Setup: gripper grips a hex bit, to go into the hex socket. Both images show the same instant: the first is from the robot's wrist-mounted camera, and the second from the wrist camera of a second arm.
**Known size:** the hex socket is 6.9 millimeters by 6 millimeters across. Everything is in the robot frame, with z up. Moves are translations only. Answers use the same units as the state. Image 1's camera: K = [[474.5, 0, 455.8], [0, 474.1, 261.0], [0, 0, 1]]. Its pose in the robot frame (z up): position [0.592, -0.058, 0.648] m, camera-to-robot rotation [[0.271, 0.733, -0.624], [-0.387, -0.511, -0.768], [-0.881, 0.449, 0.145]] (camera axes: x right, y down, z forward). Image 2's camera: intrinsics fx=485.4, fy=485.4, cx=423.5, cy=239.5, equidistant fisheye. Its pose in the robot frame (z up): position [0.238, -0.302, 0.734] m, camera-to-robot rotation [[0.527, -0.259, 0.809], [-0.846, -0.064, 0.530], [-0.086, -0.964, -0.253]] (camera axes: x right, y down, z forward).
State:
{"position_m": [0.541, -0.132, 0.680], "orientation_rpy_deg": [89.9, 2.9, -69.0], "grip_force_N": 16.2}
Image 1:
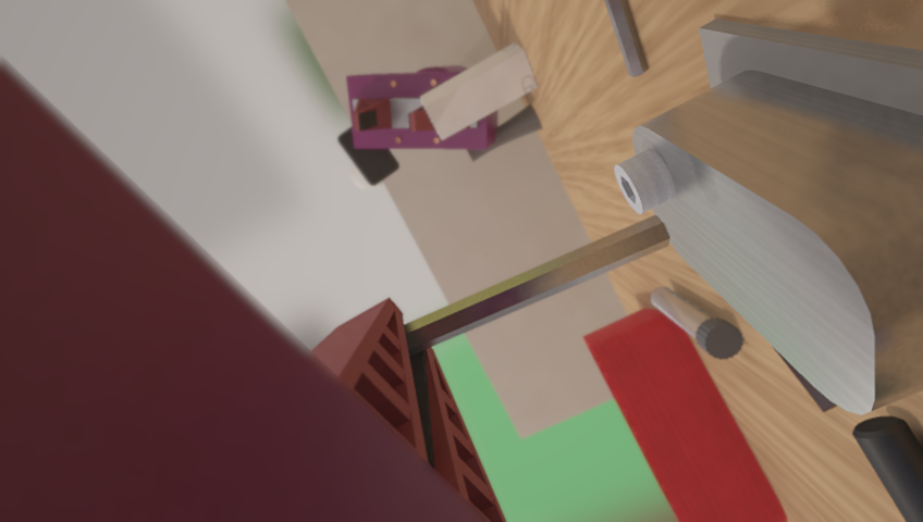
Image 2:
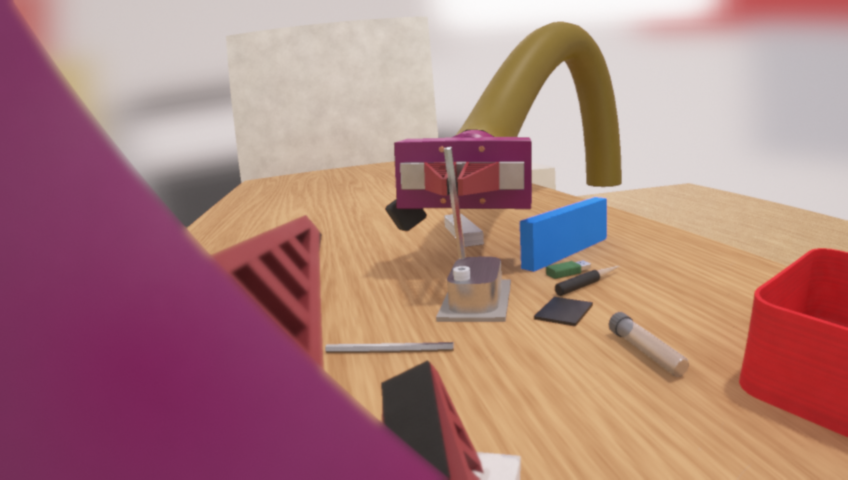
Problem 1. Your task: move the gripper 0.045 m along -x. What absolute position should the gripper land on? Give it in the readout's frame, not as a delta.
[0.496, -0.132, 0.680]
